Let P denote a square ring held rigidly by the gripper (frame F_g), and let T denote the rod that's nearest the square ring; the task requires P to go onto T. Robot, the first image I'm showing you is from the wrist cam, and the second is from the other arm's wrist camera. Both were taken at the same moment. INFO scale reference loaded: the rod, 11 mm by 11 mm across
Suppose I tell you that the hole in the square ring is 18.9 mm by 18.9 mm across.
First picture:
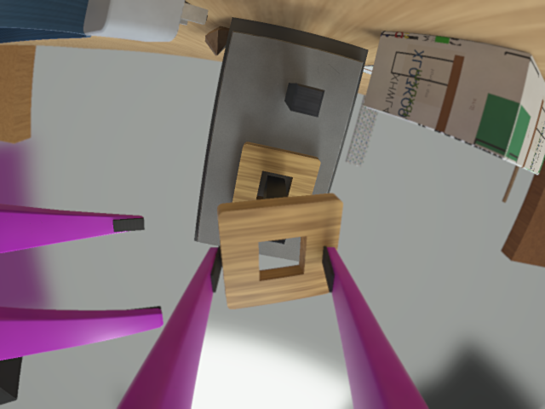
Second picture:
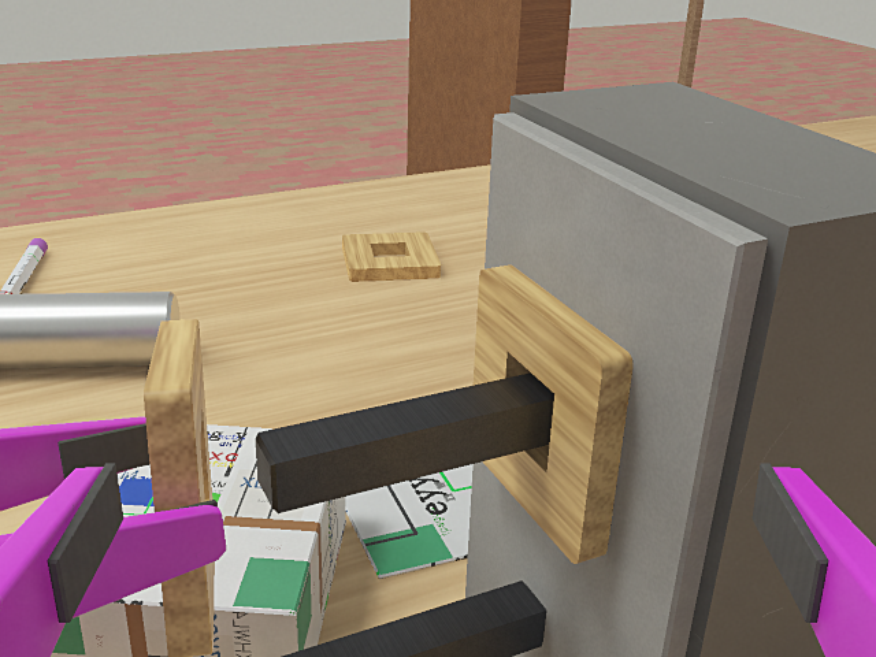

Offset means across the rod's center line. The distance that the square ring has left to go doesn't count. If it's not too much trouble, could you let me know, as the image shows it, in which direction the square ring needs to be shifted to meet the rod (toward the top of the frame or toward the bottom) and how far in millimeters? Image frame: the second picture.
Toward the bottom of the frame, 2.6 mm
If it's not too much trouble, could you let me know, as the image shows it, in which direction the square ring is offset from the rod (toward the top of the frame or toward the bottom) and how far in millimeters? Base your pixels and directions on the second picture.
Toward the top of the frame, 2.6 mm
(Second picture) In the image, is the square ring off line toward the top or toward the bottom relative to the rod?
Toward the top
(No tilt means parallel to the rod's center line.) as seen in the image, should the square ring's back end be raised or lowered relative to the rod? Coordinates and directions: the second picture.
it should be lowered.
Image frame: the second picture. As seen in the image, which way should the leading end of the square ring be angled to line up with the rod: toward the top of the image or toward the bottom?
top
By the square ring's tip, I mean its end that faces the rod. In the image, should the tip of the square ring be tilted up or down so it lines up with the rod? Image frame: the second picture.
up
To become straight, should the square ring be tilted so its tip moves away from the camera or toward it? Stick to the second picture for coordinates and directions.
It should be tilted so its tip moves away from the camera.
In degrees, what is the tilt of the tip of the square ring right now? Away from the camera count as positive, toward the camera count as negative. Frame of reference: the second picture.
-11.4°
